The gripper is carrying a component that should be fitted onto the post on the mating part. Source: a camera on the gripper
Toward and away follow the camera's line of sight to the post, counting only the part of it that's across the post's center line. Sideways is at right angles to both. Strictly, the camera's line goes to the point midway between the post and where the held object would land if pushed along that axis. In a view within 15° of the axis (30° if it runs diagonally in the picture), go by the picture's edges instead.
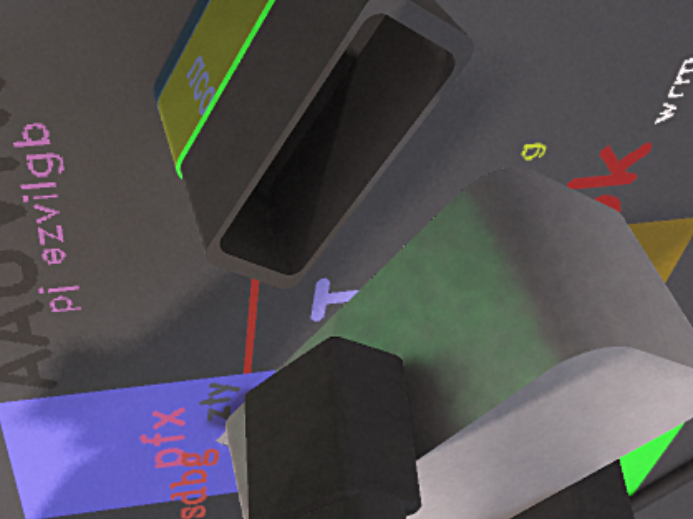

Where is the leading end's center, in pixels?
(399, 339)

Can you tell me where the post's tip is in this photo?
(329, 161)

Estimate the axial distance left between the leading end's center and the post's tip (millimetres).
34.8 mm

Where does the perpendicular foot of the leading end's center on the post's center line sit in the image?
(416, 322)

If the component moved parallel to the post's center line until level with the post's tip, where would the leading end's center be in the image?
(316, 176)

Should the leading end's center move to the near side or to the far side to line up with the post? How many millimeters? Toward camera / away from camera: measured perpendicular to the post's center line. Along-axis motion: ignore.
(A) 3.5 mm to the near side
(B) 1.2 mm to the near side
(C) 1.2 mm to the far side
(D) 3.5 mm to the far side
B

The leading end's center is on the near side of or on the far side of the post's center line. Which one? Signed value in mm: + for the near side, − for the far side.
-1.2

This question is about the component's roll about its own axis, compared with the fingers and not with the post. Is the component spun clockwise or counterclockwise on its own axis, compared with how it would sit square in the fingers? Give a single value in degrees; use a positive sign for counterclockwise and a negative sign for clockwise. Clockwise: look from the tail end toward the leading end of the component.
0

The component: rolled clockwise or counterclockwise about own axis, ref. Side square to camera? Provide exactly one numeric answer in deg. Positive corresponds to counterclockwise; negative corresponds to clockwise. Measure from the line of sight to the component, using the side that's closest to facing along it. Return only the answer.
36

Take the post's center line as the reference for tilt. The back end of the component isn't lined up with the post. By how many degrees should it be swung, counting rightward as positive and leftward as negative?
+5°

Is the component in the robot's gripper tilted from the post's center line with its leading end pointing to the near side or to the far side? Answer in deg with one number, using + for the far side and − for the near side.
-7

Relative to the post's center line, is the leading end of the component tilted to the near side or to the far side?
Near side

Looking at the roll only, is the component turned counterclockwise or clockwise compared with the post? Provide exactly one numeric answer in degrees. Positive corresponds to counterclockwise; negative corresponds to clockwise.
1
